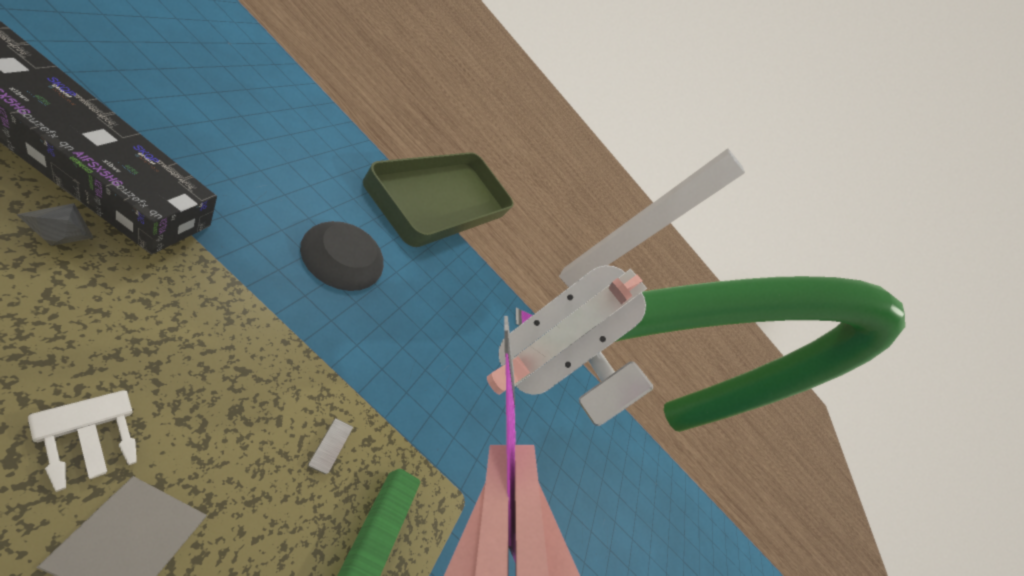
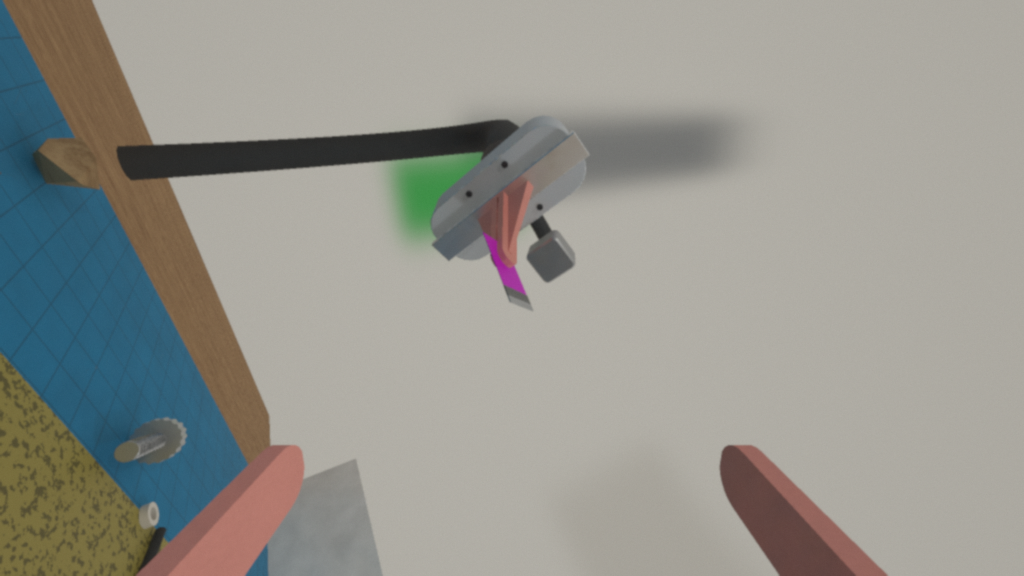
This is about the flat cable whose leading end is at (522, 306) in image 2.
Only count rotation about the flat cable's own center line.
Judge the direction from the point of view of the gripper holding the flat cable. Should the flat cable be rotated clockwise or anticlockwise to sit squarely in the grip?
clockwise
